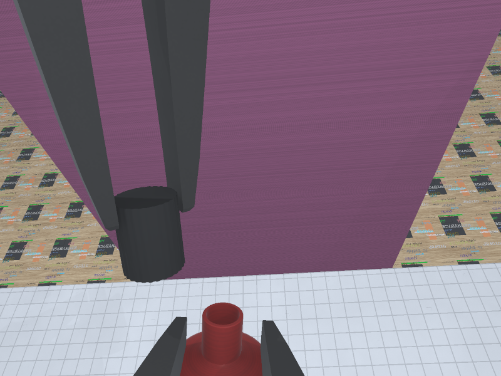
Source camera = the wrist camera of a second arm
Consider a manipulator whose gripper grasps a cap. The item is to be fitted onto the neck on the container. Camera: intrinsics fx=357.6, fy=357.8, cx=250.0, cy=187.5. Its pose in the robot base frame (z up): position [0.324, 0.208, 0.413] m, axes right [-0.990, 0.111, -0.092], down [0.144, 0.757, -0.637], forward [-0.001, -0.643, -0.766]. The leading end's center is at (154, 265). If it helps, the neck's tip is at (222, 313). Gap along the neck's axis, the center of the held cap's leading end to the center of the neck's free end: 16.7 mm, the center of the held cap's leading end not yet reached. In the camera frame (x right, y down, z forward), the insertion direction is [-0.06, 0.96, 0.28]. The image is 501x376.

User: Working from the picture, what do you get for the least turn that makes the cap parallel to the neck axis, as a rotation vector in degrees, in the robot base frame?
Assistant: [3, -5, -3]
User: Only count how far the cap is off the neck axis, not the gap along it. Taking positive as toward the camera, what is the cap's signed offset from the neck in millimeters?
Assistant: -5.9 mm
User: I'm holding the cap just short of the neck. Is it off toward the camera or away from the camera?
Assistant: It's off away from the camera.
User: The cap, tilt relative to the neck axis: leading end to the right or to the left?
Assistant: right
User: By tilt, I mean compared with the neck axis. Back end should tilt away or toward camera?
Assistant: away
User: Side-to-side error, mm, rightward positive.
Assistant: -23.9 mm
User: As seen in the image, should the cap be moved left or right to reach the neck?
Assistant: Right
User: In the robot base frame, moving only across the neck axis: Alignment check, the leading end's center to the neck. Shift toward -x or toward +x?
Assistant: -x
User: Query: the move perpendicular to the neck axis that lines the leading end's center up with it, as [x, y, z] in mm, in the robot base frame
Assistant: [-24.0, 5.2, -2.2]
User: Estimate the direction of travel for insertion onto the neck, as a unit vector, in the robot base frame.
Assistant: [0.19, 0.54, -0.82]
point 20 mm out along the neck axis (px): (225, 263)
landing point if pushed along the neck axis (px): (155, 307)
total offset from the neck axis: 24.6 mm
